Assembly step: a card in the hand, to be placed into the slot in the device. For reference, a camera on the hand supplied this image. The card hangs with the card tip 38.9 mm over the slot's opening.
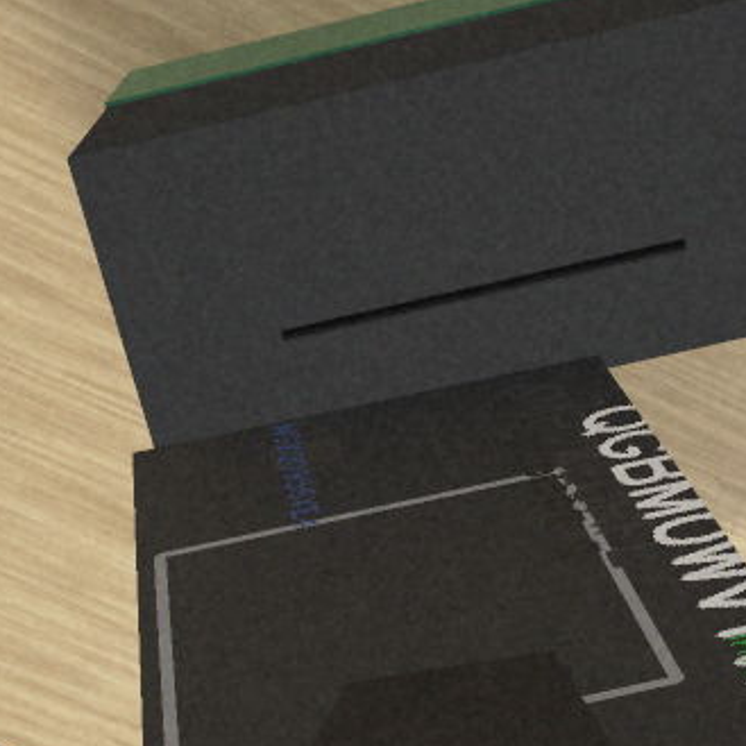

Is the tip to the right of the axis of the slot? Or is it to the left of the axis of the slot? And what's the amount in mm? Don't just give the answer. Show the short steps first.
Tip at (367, 406), slot at (481, 290)
Gap along the axis ≈ 38.9 mm
Pushed straight in, it lands at (369, 314)
Its miss has a component of 113.7 px to the left
Scale that way ≈ 7.57 px/mm
Offset = 113.7 / 7.57 = 15.0 mm
Answer: 15.0 mm left
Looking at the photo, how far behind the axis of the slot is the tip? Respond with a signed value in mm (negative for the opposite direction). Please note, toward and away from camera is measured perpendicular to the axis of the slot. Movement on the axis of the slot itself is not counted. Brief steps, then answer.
Tip at (367, 406), slot at (481, 290)
Gap along the axis ≈ 38.9 mm
Pushed straight in, it lands at (369, 314)
Its miss has a component of 14.7 px away from the viewer
Scale that way ≈ 7.36 px/mm
Offset = 14.7 / 7.36 = 2.0 mm
Answer: 2.0
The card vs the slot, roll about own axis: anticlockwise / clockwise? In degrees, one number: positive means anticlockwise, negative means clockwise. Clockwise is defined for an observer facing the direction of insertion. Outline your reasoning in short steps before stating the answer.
Across its tip, its midline runs from (145, 453) to (585, 360)
Matched to the slot, that would run from (148, 465) to (583, 348)
So it's rolled about 3° clockwise
Answer: -3
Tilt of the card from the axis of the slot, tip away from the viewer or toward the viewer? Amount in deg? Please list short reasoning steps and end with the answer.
If it were straight, the card would be seen about 18° from end-on
It's seen about 22° from end-on
Its rear end leans 22 - 18 = 4° away from the viewer, so its tip points toward the viewer
Answer: 4° toward
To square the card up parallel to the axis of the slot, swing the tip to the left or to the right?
right
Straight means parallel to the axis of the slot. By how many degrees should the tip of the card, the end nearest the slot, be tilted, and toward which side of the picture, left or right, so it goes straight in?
7° to the right
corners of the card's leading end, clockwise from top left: (144, 449), (585, 356), (586, 364), (146, 456)
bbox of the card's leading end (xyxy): [144, 356, 586, 456]
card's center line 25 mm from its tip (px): (397, 492)
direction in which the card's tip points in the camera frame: [-0.15, -0.42, 0.90]
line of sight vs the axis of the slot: 15°
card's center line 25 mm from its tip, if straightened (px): (365, 483)
